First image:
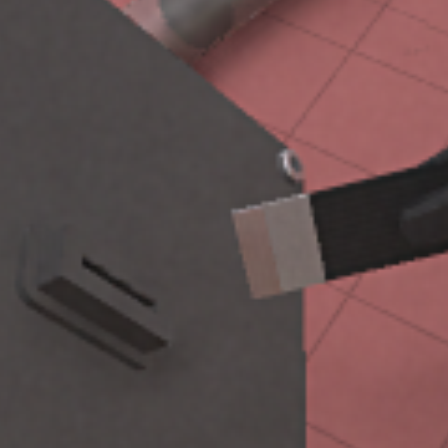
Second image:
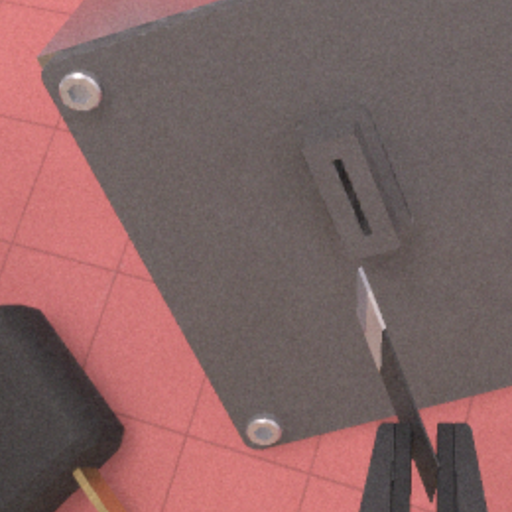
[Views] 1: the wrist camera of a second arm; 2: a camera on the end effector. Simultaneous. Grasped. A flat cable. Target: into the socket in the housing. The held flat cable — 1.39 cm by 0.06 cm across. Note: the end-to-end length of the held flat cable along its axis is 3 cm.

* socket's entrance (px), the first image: [121, 284]
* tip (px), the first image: [242, 256]
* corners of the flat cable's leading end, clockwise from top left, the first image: [231, 211], [232, 214], [253, 299], [252, 297]
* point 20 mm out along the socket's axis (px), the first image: [233, 232]
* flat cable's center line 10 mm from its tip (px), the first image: [317, 238]
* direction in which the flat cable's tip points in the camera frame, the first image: [-0.97, 0.24, 0.10]
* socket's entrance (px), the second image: [352, 199]
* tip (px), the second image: [359, 291]
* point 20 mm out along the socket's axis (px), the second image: [343, 275]
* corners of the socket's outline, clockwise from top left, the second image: [332, 162], [340, 160], [372, 235], [364, 237]
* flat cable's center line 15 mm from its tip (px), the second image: [395, 383]
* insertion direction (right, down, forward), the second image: [-0.02, -0.46, 0.89]
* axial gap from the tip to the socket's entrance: 17 mm
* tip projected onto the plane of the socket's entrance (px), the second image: [365, 225]
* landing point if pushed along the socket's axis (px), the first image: [146, 299]

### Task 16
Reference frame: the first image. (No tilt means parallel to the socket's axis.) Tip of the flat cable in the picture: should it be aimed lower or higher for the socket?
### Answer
lower

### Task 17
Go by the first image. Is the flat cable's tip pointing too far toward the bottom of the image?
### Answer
No

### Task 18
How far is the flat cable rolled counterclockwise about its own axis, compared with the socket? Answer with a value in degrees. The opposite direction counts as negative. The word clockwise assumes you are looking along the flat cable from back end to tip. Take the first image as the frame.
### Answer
-17

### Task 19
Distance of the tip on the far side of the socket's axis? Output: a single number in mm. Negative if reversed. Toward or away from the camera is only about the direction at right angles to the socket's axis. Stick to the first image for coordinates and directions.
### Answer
4

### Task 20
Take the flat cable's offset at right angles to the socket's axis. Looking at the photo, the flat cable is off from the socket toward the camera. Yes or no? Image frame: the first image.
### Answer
No

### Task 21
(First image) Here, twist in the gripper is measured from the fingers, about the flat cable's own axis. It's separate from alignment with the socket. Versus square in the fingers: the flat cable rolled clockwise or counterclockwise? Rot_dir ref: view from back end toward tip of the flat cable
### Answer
clockwise

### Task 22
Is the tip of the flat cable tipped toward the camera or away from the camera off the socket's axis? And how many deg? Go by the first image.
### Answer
32° toward

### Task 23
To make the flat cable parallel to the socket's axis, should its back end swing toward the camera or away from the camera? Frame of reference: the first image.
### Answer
toward

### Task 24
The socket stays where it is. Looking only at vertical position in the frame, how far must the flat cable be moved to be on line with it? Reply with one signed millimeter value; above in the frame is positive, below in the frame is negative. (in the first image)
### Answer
+3 mm

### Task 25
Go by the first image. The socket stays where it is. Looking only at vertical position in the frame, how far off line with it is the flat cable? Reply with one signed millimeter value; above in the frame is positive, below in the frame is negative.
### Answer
-3 mm
